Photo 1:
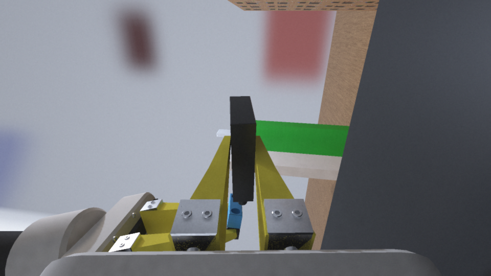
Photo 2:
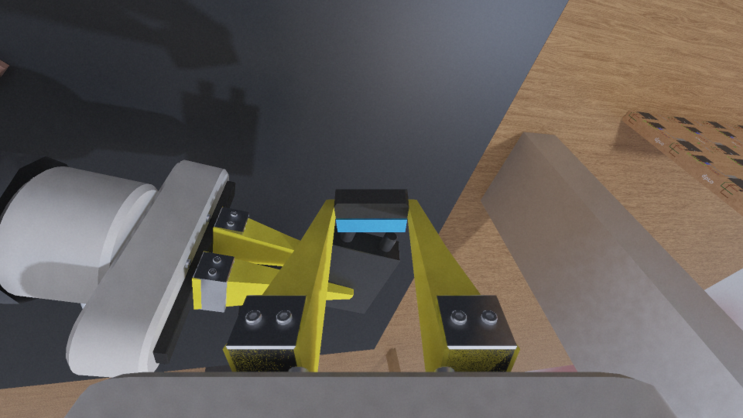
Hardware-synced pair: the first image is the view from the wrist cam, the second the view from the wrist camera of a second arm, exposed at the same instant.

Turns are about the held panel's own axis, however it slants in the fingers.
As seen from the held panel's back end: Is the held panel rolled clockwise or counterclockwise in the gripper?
counterclockwise
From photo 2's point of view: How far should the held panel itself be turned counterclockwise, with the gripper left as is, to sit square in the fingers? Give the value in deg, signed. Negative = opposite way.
3.2
